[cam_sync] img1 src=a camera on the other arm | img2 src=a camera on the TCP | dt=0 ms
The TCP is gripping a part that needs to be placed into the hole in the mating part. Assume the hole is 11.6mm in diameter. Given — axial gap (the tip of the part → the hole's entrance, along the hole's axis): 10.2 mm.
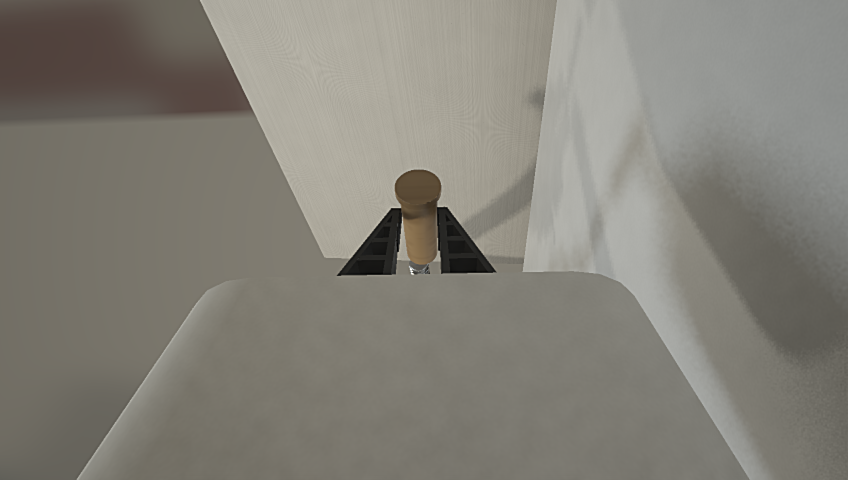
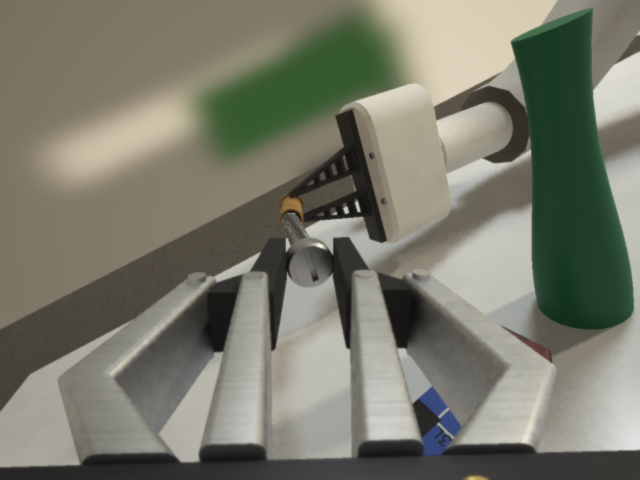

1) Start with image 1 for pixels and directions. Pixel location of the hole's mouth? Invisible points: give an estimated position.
[422, 251]
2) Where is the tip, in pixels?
[418, 262]
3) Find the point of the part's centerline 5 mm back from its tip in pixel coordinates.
[419, 268]
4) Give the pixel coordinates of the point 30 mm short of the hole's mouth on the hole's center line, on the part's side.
[424, 280]
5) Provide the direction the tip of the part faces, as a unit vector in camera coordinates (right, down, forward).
[-0.09, -0.64, -0.77]
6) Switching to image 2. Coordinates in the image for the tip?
[290, 220]
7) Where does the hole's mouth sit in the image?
[291, 219]
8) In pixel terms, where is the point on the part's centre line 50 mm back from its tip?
[304, 251]
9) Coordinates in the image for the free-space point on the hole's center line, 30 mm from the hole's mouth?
[291, 233]
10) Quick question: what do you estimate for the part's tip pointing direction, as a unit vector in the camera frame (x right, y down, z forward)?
[-0.20, -0.31, 0.93]
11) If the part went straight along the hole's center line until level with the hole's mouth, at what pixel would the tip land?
[290, 216]
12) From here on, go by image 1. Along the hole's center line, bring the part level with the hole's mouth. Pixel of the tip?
[417, 251]
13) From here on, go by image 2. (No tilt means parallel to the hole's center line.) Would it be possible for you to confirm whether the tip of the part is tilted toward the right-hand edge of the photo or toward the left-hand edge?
It is tilted toward the left-hand edge.
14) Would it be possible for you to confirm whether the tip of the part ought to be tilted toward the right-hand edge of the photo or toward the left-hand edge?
It ought to be tilted toward the right-hand edge.
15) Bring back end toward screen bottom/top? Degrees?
Toward screen top, 2°
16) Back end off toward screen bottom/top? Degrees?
Toward screen bottom, 2°
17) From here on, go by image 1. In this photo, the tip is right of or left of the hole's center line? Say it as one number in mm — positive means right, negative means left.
-2.2
